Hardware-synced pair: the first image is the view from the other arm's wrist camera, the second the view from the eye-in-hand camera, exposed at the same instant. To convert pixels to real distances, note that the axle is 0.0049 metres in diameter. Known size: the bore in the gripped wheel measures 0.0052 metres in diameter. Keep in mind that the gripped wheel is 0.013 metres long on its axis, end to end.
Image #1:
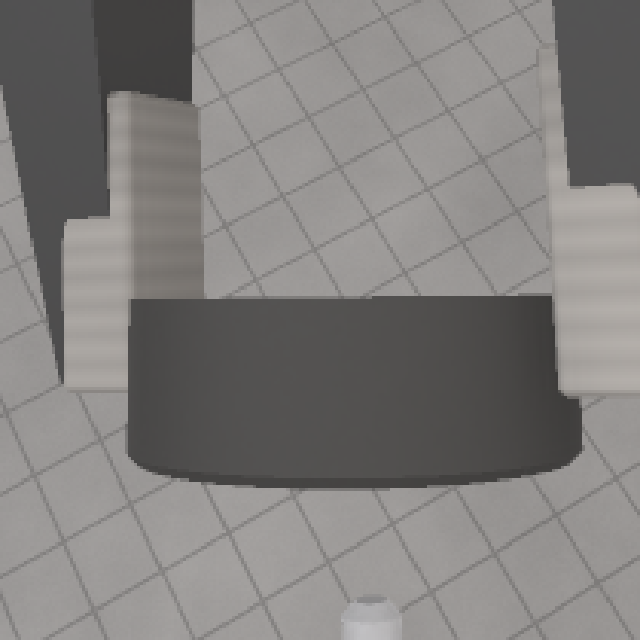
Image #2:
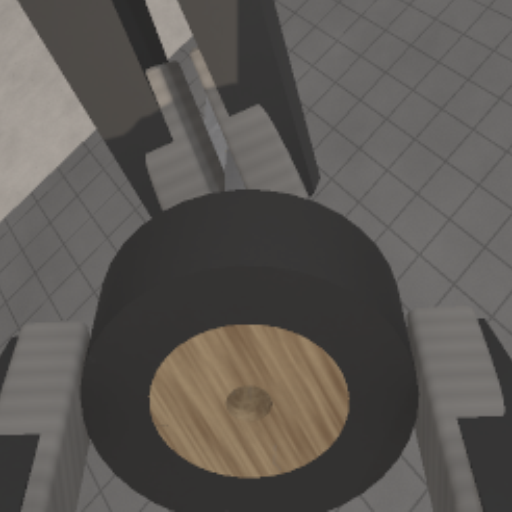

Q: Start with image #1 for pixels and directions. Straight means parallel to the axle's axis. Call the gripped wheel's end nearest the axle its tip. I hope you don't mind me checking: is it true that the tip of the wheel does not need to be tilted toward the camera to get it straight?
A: Yes
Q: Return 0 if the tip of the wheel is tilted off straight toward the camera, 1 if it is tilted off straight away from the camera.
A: 0
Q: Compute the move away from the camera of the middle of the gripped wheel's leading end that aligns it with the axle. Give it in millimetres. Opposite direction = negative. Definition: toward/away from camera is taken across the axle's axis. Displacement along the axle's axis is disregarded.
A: -1.0
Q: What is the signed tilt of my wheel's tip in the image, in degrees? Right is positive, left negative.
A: -2°
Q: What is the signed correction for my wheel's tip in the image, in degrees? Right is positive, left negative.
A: 2°
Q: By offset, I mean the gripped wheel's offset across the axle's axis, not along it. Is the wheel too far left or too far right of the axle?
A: left
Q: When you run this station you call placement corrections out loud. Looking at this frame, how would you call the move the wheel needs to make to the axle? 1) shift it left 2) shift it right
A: 2
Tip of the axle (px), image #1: x=370, y=599
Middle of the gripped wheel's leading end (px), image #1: x=354, y=456
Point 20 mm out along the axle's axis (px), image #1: x=359, y=352
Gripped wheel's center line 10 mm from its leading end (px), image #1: x=353, y=335
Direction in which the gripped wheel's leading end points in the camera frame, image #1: [0.01, 0.99, -0.16]
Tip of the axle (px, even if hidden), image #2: x=240, y=248
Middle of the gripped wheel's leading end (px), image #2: x=249, y=311
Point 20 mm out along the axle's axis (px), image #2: x=240, y=362
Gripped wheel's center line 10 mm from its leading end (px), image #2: x=249, y=378
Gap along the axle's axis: 11.4 mm
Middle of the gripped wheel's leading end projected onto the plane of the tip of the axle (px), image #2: x=248, y=251
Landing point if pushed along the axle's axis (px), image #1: x=360, y=597
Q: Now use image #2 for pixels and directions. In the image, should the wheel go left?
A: Yes
